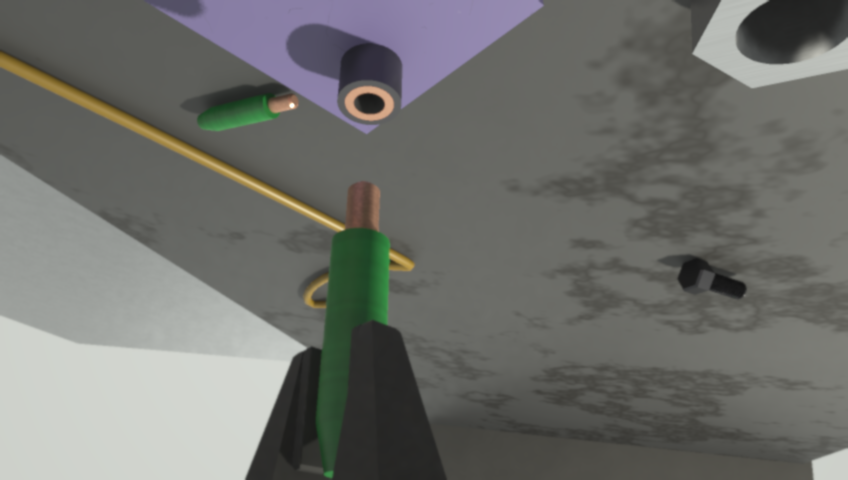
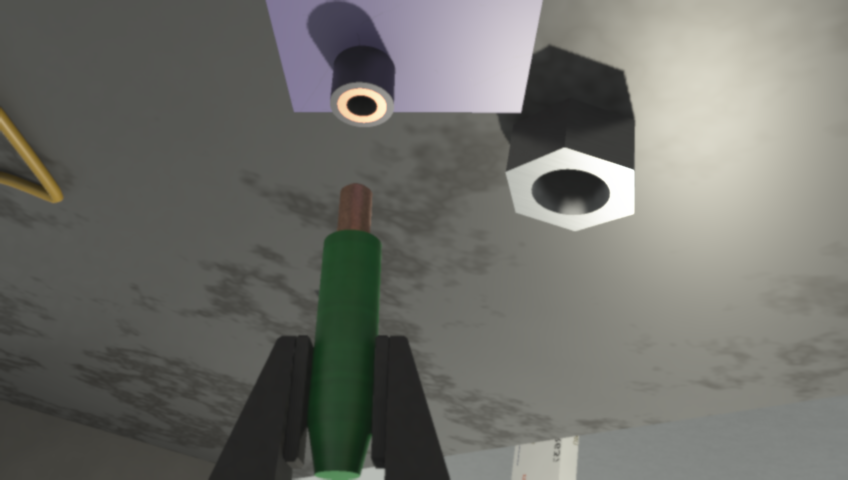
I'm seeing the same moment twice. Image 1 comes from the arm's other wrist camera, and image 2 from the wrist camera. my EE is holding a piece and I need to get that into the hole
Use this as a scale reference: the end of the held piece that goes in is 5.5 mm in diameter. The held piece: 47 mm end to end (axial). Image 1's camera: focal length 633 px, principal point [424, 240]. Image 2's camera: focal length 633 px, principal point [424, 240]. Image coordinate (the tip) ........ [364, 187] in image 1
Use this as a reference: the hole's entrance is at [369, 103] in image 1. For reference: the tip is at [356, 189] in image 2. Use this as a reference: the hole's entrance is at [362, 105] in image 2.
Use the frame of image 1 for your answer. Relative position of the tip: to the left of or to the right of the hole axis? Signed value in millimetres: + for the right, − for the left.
-0.1

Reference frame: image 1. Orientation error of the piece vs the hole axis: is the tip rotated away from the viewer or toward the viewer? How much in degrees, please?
0 deg
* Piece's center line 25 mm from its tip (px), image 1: [356, 322]
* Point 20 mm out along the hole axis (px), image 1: [364, 191]
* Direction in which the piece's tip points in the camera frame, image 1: [0.00, -0.86, 0.51]
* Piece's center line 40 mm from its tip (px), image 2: [340, 423]
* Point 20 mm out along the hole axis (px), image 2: [355, 193]
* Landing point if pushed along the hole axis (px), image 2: [362, 105]
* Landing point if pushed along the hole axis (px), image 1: [369, 103]
